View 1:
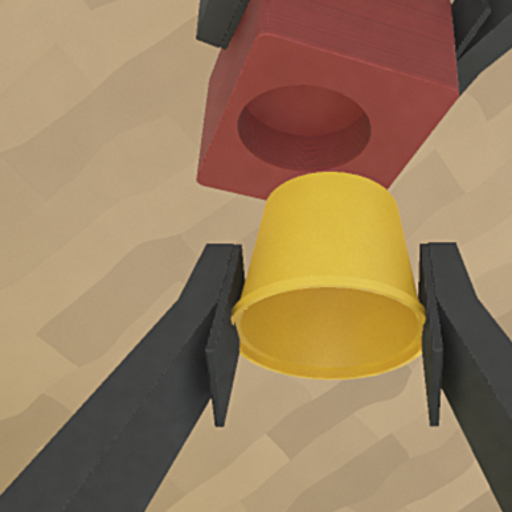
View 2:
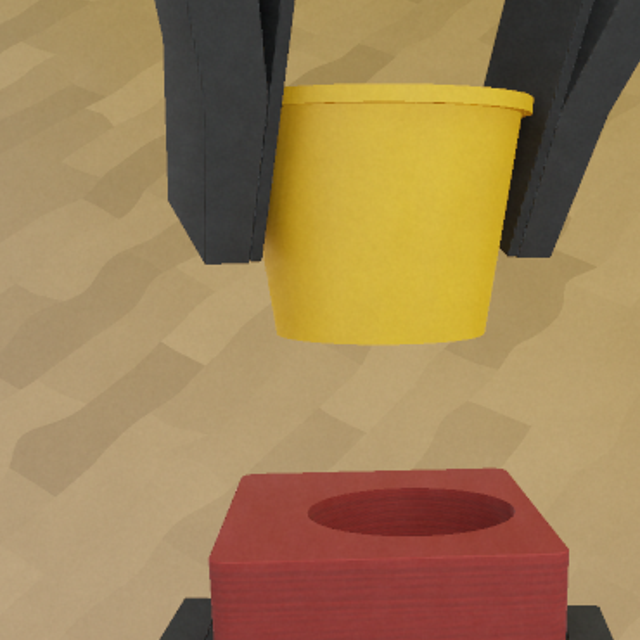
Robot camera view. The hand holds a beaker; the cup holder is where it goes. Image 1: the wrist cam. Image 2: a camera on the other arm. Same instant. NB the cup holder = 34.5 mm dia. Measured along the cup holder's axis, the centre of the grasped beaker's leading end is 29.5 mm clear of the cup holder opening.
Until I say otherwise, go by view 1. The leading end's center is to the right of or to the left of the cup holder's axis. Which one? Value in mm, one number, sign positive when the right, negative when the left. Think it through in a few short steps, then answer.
Leading end at (331, 214), cup holder at (304, 131)
Gap along the axis ≈ 29.5 mm
Pushed straight in, it lands at (333, 117)
Its miss has a component of 28.5 px to the right
Scale that way ≈ 3.93 px/mm
Offset = 28.5 / 3.93 = 7.3 mm
=> 7.3
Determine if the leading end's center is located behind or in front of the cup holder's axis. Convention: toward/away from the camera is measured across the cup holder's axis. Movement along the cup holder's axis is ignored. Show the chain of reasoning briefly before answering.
View 1: leading end at (331, 214), cup holder at (304, 131)
View 2: leading end at (380, 332), cup holder at (410, 510)
Let g be the gap along the axis, d the offset away from view 1's camera, and s the offset to the right in view 1
s ≈ 7.2 mm
In view 1 it looks 18.9 mm out along the axis: 0.77 g + 0.64 d - 0.01 s = 18.9
In view 2 it looks 26.8 mm out along the axis: 0.97 g + 0.21 d - 0.09 s = 26.8
Solving: g = 29.6 mm, d = -6.0 mm
=> in front
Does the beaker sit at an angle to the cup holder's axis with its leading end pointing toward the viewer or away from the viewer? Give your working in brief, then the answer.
If it were straight, the beaker would be seen about 56° from end-on
It's seen about 54° from end-on
Its back end leans 56 - 54 = 2° toward the viewer, so its leading end points away from the viewer
=> away
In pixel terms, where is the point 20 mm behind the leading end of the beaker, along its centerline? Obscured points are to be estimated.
(330, 288)
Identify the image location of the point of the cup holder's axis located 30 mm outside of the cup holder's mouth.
(300, 228)
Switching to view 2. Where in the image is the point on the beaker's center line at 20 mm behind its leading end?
(380, 190)
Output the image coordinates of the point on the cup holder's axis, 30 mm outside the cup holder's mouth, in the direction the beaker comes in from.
(409, 324)
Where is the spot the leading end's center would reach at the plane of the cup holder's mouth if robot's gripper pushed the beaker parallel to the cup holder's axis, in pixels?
(383, 522)
